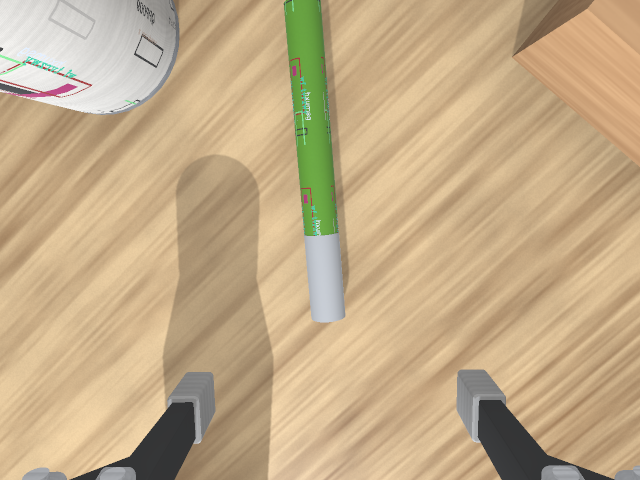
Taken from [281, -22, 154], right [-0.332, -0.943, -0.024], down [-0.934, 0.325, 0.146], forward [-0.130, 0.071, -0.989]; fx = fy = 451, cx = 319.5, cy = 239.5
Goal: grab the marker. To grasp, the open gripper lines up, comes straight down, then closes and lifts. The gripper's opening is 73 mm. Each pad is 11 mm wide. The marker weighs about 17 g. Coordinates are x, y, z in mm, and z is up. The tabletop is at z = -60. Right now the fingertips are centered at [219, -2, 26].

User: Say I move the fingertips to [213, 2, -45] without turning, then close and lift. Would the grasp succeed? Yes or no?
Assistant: No
